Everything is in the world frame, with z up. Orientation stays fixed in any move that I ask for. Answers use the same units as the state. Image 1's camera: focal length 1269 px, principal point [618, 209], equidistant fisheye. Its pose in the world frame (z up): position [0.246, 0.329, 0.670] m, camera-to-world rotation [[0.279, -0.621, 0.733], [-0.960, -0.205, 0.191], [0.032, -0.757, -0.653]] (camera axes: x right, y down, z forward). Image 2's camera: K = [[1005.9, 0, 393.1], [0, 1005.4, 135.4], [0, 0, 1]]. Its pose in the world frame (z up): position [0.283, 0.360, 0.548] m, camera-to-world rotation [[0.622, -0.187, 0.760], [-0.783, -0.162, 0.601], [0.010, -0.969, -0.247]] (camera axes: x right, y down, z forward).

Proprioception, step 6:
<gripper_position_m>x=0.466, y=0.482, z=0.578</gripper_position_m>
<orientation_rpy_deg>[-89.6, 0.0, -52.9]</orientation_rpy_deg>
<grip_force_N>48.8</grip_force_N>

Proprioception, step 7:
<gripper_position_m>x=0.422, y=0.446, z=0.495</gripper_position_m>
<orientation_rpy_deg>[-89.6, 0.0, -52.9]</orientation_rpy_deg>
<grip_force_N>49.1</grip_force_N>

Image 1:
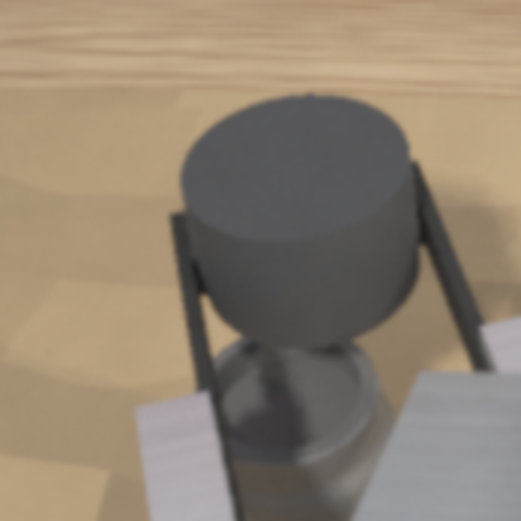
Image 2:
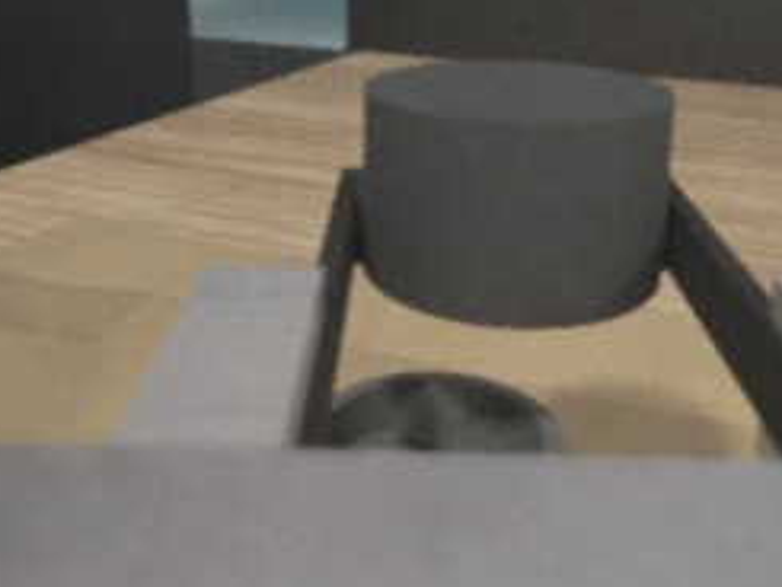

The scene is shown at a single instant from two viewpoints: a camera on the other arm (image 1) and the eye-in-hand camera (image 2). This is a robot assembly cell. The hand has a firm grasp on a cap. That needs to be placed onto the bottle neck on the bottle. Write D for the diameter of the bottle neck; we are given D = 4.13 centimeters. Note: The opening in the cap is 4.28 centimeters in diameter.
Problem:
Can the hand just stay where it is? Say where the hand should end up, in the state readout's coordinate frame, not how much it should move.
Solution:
x=0.422, y=0.446, z=0.495
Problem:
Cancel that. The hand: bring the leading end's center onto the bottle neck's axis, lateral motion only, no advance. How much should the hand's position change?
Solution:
x=-0.015, y=0.003, z=0.000
